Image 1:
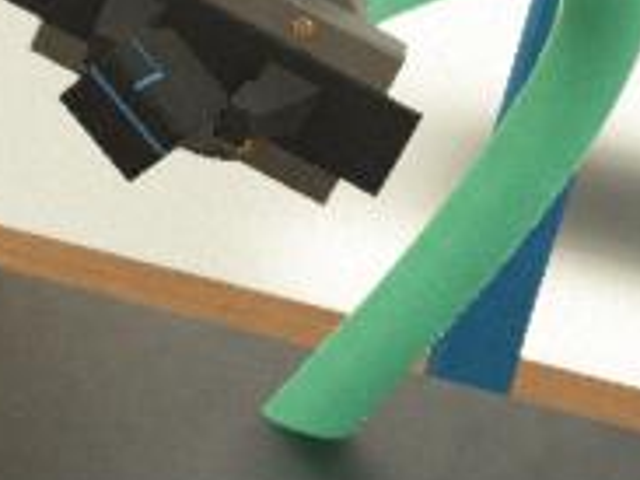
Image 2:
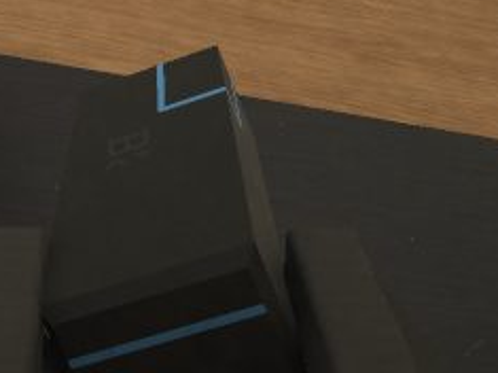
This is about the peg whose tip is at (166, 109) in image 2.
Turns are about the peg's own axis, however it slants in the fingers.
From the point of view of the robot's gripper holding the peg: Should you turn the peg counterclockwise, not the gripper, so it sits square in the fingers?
no

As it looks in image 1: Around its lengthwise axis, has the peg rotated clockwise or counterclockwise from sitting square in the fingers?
clockwise

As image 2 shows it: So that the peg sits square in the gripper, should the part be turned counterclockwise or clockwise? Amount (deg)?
clockwise, 22°

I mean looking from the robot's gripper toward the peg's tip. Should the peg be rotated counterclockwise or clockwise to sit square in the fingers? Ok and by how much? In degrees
clockwise, 22°
